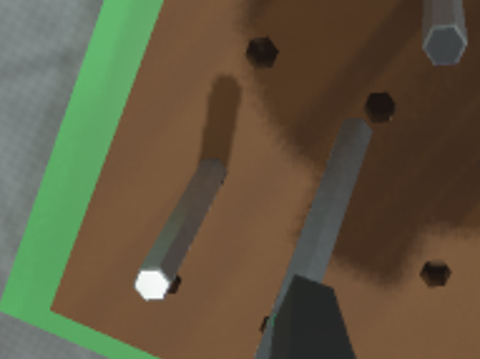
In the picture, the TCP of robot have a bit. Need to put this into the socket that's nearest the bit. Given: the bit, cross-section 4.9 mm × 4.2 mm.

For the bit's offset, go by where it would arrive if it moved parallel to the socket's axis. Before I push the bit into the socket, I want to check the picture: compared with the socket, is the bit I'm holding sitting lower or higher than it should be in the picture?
higher

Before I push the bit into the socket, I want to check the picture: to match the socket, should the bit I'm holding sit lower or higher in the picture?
lower

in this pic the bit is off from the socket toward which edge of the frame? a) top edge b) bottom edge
a

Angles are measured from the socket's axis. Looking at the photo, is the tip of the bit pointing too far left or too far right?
It's pointing too far right.

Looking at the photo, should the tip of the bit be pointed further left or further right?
It should be pointed further left.

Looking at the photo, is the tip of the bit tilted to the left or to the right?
To the right.

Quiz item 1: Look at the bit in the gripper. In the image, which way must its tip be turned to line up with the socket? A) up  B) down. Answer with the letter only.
B

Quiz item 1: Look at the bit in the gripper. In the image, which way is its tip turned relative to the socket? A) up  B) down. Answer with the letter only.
A

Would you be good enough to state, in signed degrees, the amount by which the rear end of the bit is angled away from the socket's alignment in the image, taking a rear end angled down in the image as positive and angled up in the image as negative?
+17°

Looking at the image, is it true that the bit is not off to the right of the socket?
Yes

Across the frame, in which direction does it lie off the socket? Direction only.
left
